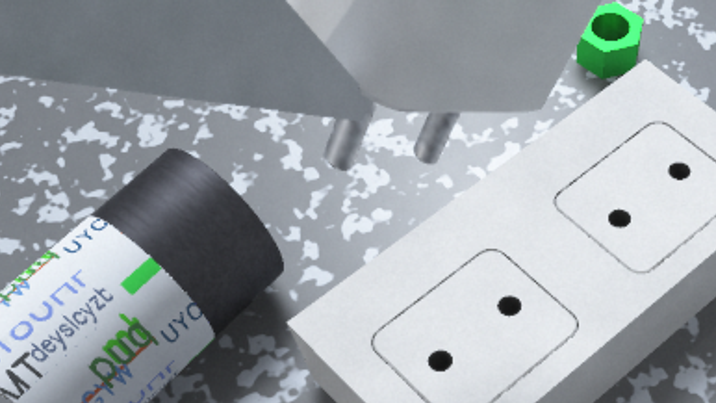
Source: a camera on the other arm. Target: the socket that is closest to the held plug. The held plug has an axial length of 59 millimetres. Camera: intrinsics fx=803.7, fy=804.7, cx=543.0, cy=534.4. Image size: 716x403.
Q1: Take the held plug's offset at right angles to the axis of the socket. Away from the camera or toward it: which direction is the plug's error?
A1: Away from the camera.

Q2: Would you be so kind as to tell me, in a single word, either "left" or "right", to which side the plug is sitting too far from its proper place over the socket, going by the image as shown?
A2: left

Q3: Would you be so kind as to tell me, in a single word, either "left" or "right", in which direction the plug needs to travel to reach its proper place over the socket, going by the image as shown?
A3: right

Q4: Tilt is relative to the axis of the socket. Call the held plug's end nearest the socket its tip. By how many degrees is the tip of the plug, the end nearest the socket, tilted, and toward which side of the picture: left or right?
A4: 32° to the left

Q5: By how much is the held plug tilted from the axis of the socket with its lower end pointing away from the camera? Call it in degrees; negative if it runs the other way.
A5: -13

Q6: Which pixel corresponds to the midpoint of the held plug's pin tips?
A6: (383, 160)

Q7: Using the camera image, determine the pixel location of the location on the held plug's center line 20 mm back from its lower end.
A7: (435, 36)

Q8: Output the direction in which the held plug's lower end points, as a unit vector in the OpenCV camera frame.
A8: [-0.50, 0.54, 0.67]

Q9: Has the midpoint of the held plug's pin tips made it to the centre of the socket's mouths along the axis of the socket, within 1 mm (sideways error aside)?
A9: No

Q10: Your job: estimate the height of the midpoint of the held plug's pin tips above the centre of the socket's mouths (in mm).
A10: 41.8 mm

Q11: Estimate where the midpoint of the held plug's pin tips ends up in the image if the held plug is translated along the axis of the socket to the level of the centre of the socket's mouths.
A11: (419, 318)

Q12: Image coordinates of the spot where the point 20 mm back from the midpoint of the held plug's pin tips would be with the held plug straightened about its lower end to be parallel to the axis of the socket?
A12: (356, 42)

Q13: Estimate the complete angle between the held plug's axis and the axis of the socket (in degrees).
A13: 35°
